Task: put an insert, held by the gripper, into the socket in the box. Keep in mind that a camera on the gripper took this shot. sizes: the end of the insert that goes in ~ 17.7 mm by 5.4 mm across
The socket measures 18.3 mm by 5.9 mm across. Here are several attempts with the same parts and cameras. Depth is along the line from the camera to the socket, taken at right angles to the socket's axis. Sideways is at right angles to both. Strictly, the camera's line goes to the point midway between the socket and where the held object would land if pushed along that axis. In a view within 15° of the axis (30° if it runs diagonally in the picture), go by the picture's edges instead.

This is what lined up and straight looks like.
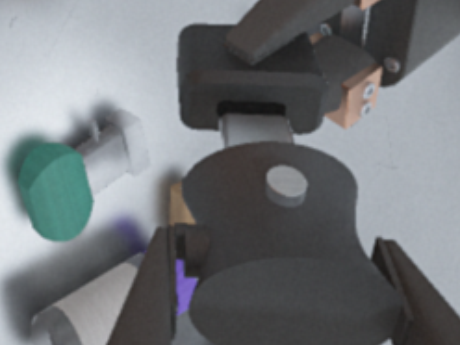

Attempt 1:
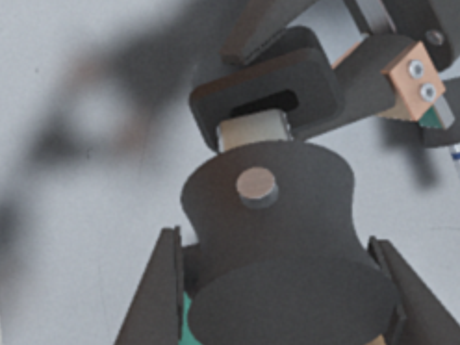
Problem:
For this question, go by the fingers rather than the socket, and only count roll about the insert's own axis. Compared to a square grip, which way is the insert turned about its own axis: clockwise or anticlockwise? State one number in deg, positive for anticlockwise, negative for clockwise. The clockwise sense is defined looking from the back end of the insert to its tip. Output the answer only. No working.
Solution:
20.6
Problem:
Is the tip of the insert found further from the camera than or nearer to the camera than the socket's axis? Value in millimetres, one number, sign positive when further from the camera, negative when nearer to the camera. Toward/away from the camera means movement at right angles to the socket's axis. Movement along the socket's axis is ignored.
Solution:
2
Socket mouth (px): (263, 108)

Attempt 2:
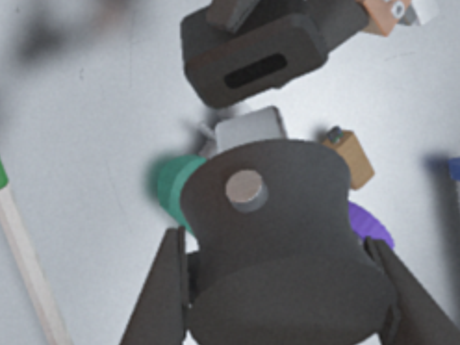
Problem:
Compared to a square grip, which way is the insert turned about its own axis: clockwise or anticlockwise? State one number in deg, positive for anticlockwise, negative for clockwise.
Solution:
27.9
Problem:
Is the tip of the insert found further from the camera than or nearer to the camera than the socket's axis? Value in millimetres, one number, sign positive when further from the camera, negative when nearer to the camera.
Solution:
3
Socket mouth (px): (255, 71)

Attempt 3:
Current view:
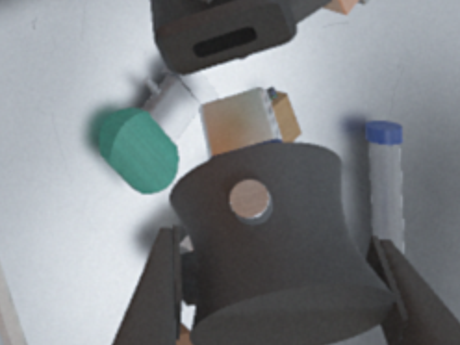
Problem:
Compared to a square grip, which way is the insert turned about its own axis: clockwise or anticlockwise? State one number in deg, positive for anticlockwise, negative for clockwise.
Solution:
21.6
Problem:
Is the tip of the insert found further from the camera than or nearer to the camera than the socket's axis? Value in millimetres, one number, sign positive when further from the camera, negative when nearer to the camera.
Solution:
1
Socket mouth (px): (224, 42)

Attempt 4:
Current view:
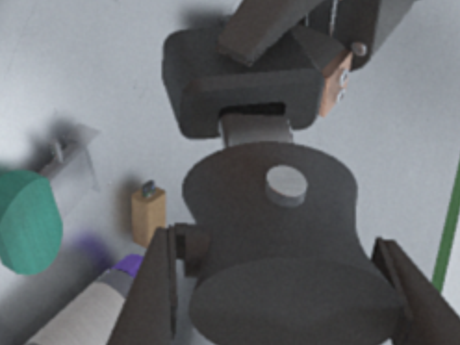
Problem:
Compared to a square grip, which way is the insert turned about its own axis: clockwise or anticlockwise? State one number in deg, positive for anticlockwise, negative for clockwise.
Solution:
0.0
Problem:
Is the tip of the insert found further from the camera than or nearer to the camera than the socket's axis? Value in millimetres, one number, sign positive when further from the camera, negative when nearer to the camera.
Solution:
2
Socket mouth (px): (252, 112)

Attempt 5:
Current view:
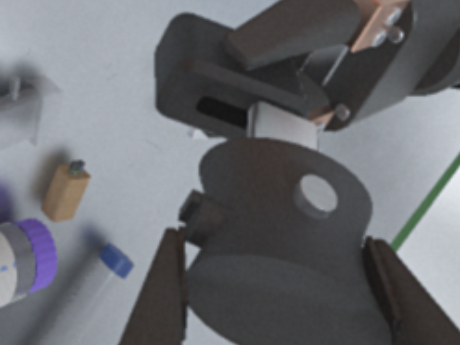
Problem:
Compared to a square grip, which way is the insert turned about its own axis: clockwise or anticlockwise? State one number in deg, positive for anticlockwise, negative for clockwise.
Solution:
-18.8
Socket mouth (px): (229, 114)

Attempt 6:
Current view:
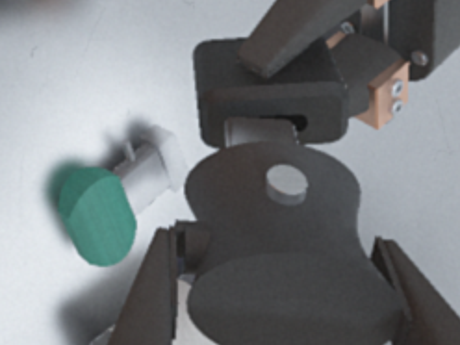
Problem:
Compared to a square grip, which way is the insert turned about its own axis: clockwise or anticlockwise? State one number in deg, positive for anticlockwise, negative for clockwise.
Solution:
0.0
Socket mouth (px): (271, 124)

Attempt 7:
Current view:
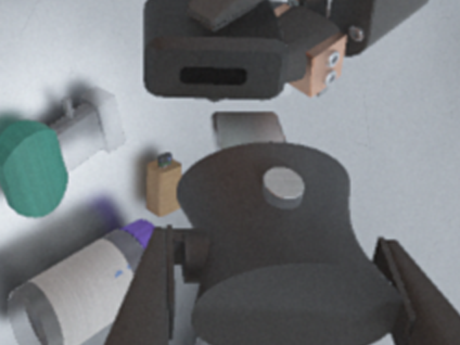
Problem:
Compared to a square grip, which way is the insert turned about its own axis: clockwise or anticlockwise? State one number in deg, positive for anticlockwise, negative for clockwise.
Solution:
-0.1
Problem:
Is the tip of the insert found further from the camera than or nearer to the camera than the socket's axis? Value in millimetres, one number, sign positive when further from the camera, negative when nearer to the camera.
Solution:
7
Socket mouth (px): (213, 76)
